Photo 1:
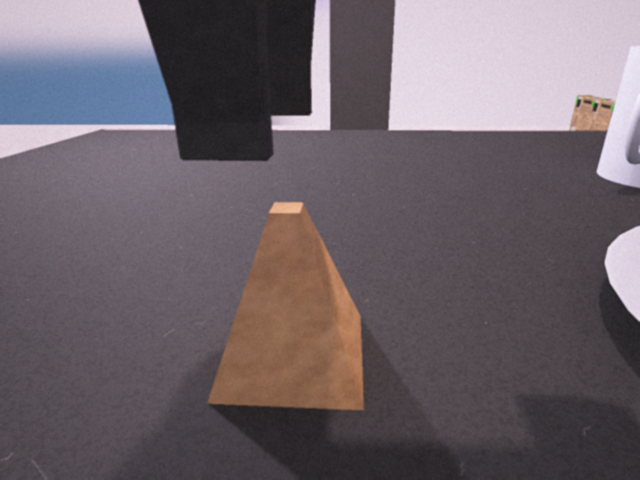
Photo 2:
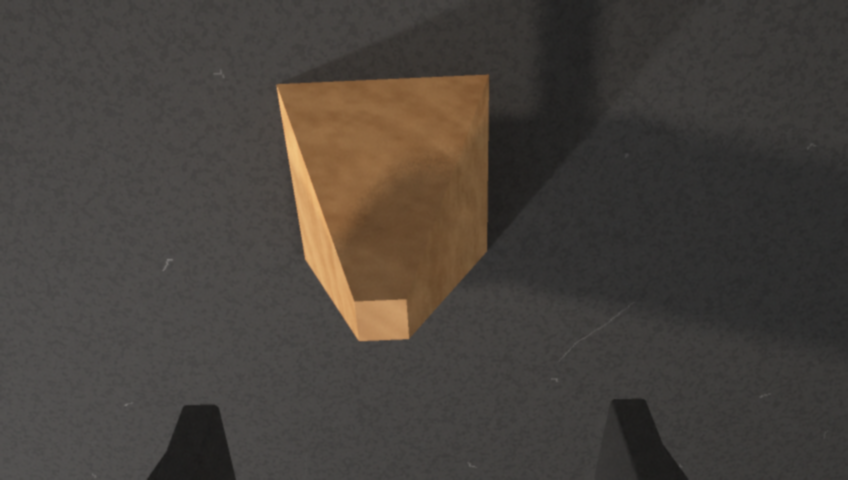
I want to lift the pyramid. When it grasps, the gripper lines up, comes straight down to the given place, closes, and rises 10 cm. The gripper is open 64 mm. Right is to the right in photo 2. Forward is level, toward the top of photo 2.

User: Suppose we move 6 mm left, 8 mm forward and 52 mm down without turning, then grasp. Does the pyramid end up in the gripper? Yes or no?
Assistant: Yes
